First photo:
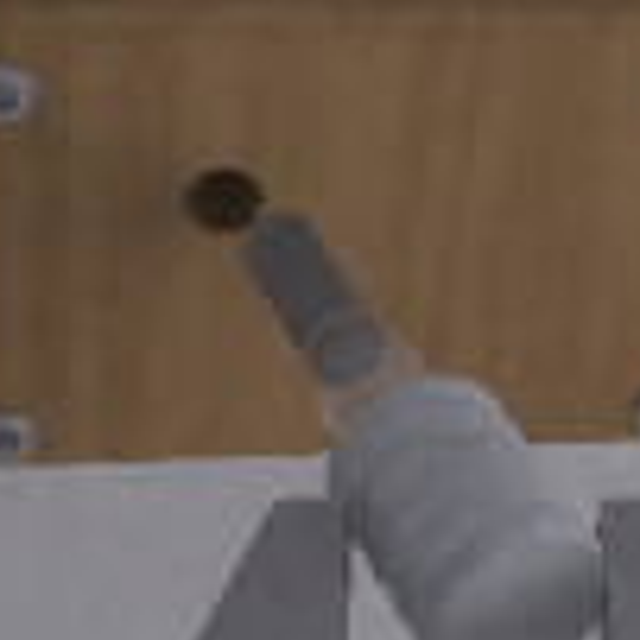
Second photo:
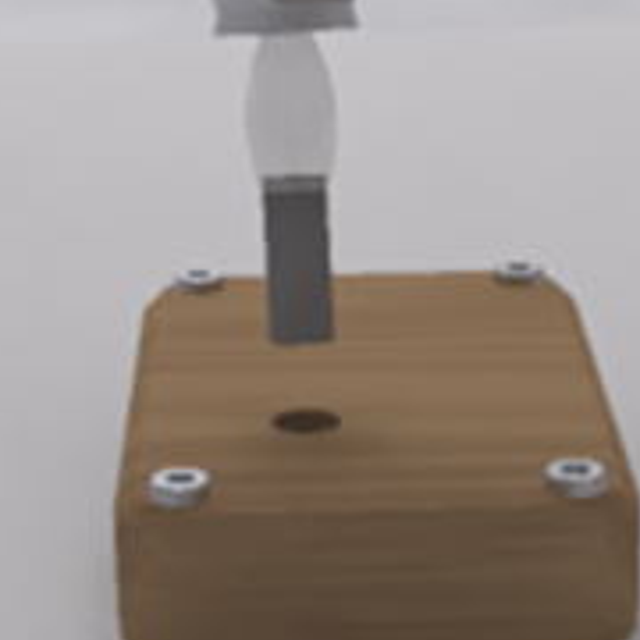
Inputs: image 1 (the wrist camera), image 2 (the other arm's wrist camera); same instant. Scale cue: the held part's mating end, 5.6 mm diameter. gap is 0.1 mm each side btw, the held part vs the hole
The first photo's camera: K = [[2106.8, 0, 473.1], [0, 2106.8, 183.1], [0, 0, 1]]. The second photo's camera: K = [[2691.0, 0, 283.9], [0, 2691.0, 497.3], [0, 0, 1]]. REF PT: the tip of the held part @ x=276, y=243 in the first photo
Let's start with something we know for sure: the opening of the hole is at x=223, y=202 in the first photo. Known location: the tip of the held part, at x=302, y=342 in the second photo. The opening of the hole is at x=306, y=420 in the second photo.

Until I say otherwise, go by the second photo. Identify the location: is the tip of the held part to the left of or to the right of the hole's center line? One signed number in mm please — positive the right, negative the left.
-0.2
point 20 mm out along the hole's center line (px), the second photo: x=301, y=189
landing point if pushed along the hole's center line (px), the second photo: x=303, y=407
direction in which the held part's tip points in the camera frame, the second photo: [0.05, 0.99, 0.15]
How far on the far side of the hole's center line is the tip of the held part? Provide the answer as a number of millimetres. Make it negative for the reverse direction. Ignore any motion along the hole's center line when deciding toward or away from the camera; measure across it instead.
+3.3
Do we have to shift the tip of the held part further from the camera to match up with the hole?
no
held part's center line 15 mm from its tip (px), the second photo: x=293, y=163
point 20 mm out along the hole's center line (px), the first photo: x=252, y=367
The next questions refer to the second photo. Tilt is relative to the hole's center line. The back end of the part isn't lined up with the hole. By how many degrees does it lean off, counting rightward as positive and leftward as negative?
-2°
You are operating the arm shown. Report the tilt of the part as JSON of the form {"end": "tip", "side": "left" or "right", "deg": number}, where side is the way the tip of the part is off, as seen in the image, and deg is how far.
{"end": "tip", "side": "right", "deg": 2}
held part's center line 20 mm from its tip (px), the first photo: x=381, y=403
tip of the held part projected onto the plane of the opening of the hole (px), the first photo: x=267, y=199
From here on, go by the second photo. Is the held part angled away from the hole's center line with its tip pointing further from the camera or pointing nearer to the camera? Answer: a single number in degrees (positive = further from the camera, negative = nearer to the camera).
-13
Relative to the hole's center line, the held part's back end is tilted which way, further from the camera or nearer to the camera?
further
